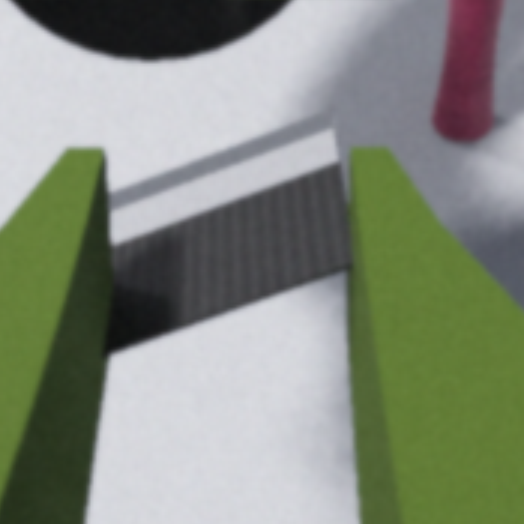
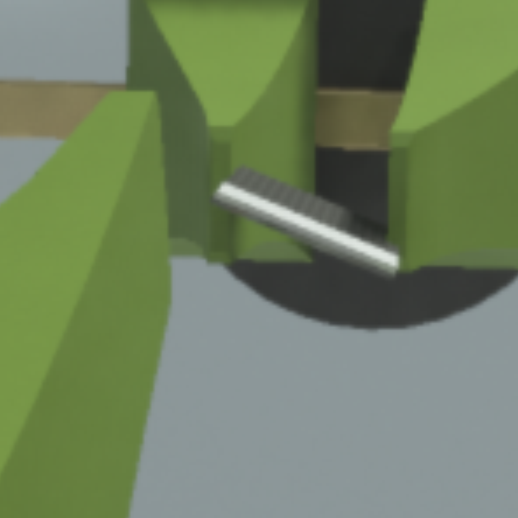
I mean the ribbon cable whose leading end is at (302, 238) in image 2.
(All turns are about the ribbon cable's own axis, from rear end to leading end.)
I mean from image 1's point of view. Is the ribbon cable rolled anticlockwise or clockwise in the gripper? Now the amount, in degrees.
22° anticlockwise
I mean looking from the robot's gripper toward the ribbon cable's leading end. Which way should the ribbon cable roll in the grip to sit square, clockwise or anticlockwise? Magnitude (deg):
22° clockwise
